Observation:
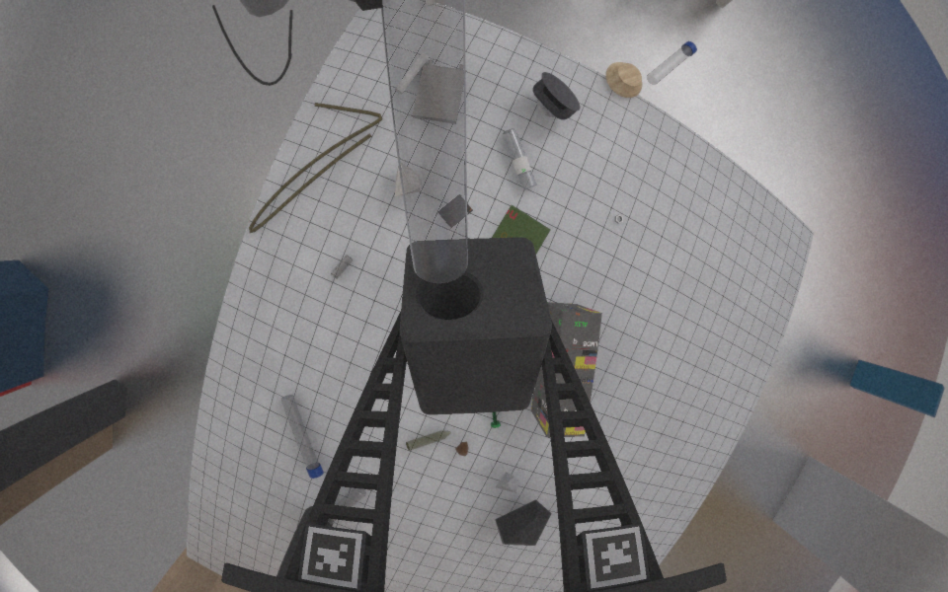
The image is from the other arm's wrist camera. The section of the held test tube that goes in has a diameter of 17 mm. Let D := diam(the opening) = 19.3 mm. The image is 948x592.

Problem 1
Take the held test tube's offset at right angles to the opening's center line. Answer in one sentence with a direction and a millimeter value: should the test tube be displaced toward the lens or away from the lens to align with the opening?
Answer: It should be displaced 6 mm toward the lens.

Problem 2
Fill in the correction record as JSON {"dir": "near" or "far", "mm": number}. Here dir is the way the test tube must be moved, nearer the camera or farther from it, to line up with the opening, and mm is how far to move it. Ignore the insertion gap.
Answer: {"dir": "near", "mm": 6}

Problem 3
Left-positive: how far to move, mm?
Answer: -2 mm

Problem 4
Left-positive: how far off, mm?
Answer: 2 mm

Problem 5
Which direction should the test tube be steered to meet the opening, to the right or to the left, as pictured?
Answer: It should be steered to the right.
